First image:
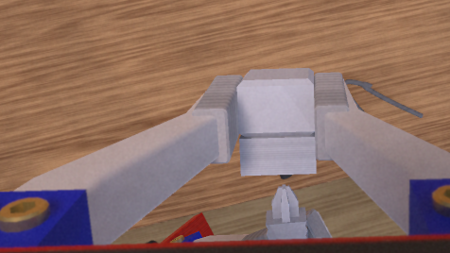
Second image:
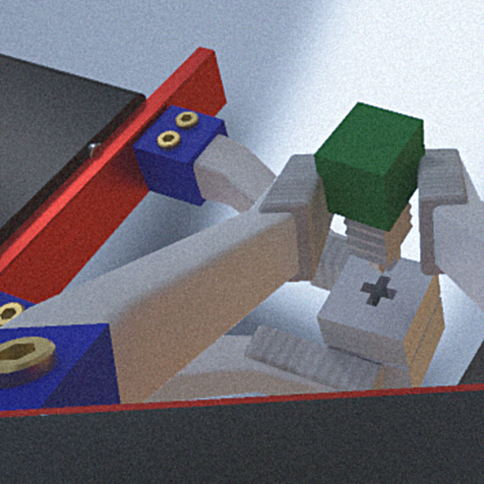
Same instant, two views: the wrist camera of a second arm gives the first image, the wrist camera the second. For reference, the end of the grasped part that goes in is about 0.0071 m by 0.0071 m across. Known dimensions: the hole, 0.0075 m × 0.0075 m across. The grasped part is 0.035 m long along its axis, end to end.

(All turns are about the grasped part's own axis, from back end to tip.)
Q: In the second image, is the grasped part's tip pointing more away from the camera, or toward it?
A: Away
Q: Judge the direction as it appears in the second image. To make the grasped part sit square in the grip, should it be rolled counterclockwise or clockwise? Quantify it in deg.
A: 26° counterclockwise
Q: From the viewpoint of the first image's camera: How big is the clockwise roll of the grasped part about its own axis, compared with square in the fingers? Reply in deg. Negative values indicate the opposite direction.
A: -26
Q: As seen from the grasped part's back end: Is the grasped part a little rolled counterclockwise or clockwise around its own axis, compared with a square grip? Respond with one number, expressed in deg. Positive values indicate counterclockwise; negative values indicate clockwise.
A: -26
